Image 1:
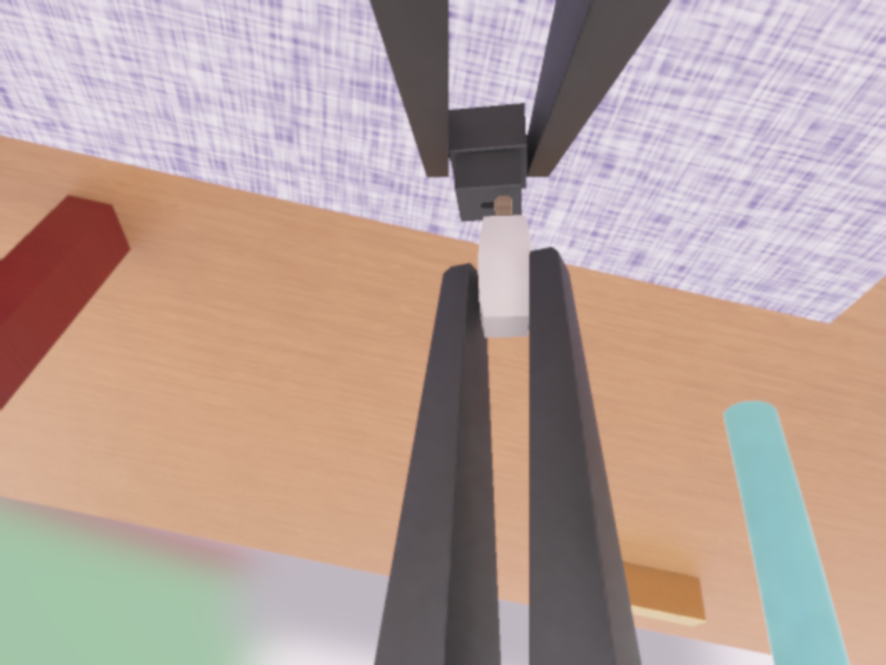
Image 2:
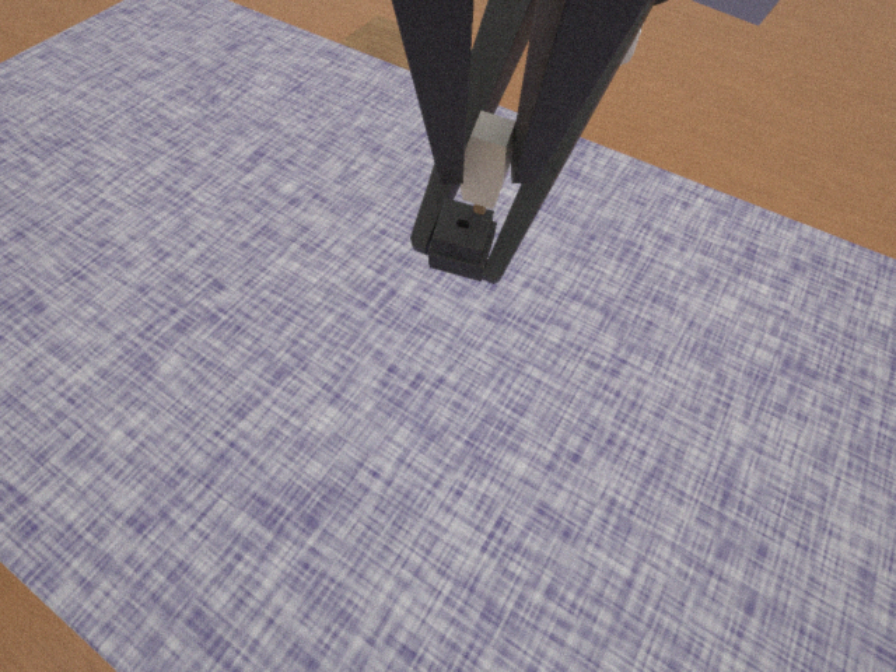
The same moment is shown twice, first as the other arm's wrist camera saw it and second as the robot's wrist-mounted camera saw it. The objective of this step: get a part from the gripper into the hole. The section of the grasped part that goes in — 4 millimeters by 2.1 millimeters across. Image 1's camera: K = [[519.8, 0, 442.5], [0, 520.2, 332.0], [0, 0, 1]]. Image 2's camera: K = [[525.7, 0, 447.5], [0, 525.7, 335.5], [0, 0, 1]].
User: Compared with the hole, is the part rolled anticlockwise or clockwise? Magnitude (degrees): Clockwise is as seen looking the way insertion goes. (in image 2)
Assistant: Hard to tell from this view: probably between 22° clockwise and 6° anticlockwise. A closer look or another angle would help.
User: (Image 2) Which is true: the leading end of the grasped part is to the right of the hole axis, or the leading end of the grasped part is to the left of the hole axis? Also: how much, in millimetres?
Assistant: right, 4 mm
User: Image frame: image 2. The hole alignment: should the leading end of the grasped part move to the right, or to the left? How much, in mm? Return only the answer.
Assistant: left, 4 mm
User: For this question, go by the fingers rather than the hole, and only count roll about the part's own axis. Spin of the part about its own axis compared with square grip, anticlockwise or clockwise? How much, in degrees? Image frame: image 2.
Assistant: Can't tell exactly from this view: probably between 31° clockwise and 3° clockwise. I'd look again from closer, or from another side.
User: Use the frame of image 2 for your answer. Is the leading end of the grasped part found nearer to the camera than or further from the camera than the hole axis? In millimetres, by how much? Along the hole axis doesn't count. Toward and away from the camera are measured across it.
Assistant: further, 4 mm
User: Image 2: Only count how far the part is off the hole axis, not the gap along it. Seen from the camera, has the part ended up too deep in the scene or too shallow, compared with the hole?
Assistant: Too deep
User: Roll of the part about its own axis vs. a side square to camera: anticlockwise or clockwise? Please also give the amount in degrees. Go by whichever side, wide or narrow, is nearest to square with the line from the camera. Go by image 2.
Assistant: Can't tell exactly from this view: probably between 26° clockwise and 2° anticlockwise. A closer look or another angle would help.
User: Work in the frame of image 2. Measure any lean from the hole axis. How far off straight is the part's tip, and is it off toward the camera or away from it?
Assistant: 8°, toward the camera
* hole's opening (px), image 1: (489,205)
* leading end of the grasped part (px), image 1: (503,198)
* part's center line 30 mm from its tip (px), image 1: (505,304)
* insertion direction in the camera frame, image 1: [0.03, -0.93, 0.37]
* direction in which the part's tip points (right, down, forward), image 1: [0.04, -0.87, 0.49]
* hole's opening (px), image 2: (463,223)
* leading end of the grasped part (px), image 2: (479,211)
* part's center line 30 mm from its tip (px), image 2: (490,143)
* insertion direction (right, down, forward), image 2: [0.00, 0.22, 0.97]
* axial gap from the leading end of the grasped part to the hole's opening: 2 mm
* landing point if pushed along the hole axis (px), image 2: (478,213)
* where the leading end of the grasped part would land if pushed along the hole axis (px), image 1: (503,192)
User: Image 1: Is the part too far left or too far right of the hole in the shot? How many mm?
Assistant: Right, 3 mm
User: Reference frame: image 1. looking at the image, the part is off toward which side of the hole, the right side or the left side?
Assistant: the right side
